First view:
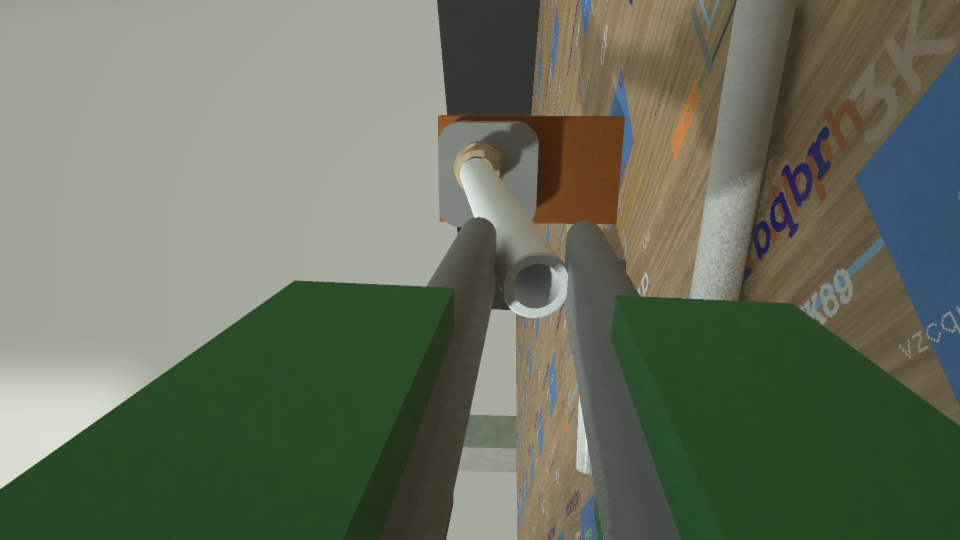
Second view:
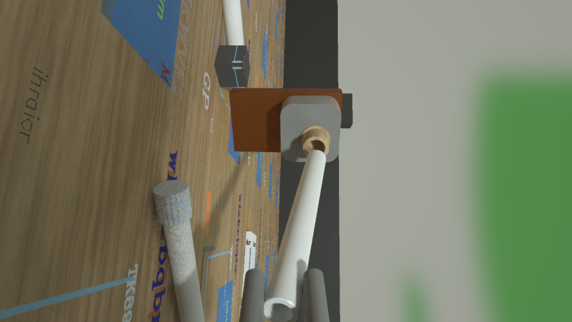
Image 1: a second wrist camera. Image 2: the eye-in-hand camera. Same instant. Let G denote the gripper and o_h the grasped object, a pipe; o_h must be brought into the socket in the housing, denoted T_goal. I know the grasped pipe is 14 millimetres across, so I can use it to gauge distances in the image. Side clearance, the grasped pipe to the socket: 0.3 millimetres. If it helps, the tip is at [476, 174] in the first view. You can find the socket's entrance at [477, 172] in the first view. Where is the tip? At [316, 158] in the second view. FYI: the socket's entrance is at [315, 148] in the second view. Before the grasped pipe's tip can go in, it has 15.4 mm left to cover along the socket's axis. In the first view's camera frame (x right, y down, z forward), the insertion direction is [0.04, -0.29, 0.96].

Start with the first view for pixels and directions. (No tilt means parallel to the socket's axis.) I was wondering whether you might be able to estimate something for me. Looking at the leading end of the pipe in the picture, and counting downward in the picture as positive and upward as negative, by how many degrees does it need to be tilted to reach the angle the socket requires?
+2.1°

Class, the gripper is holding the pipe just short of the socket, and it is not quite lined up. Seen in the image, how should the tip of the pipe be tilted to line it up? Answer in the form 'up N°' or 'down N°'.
down 2.1°

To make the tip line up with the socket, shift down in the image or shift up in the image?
Down

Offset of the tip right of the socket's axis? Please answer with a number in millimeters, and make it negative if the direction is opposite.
0.0

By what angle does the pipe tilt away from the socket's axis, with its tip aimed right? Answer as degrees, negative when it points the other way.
-7.5

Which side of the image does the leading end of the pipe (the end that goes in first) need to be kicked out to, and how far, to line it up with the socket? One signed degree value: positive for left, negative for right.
-7.5°

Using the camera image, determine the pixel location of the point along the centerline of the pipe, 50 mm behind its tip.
[488, 197]

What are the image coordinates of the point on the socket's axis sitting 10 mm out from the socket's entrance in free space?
[476, 175]

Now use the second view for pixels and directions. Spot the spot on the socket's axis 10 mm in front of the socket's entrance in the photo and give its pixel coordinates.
[316, 154]

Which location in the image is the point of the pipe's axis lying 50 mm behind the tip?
[308, 193]

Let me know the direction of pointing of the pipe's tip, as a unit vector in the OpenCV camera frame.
[0.19, -0.42, 0.89]

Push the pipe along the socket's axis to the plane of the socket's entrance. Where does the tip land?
[315, 149]

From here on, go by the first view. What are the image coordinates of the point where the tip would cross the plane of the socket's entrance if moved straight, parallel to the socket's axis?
[477, 170]
